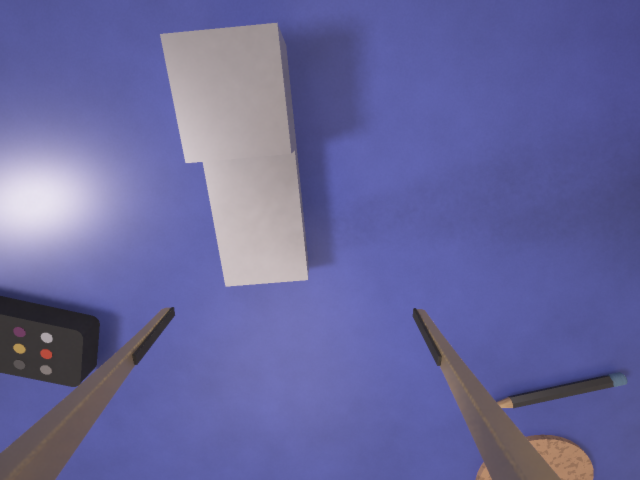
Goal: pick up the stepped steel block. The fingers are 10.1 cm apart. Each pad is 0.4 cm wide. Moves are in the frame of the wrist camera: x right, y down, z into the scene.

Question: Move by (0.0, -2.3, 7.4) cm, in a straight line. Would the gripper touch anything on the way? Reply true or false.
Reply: true

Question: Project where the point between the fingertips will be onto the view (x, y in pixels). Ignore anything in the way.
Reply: (302, 250)
